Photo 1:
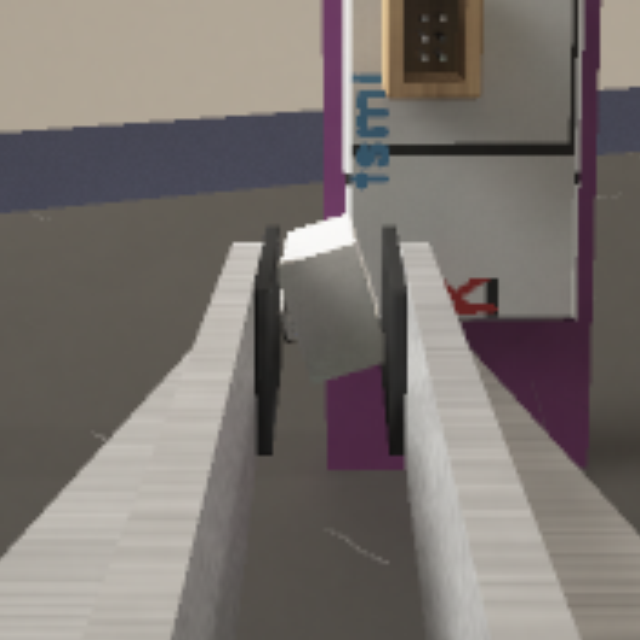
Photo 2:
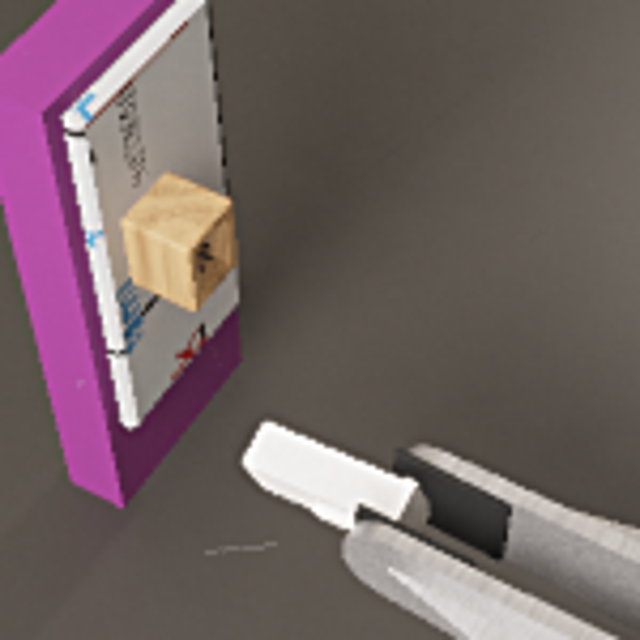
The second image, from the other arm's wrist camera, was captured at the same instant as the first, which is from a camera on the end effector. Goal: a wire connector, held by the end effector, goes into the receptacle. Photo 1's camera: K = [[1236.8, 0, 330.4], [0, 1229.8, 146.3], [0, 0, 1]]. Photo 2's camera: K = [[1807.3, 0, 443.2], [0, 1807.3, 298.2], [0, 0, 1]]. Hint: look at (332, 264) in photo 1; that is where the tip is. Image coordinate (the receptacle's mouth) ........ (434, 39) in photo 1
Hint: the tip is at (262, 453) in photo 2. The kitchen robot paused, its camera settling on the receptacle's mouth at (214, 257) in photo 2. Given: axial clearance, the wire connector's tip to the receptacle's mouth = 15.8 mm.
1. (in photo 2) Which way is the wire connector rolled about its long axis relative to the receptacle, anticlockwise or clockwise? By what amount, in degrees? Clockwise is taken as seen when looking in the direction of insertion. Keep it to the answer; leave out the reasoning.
anticlockwise, 17°

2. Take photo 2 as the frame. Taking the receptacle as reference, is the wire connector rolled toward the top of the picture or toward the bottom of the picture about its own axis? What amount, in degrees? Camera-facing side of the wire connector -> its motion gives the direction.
down, 17°

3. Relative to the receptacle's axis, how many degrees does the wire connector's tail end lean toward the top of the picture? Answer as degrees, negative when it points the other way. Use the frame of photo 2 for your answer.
3

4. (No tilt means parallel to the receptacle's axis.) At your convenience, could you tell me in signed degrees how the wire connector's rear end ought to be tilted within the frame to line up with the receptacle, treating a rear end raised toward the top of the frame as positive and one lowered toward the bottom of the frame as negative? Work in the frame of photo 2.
-3°

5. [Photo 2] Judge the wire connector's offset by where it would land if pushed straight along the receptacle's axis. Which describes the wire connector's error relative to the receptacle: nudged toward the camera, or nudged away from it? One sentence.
It's nudged away from the camera.

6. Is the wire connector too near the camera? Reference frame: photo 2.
No

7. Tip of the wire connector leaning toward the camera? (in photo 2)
No

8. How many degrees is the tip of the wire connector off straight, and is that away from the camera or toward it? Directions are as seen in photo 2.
5°, away from the camera

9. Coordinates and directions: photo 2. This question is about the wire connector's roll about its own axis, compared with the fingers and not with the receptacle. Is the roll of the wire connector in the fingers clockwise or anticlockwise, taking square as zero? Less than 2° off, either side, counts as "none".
anticlockwise
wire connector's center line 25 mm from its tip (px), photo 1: (332, 308)
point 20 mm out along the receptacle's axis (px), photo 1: (449, 55)
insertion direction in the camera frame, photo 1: [0.00, -0.17, 0.99]
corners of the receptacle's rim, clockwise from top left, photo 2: (226, 217), (231, 263), (202, 297), (196, 251)
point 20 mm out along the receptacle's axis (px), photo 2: (324, 309)
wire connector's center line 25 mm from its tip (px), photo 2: (398, 513)
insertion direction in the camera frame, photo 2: [-0.87, -0.40, 0.29]
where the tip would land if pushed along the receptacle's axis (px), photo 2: (179, 412)
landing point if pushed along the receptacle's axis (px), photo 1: (331, 232)
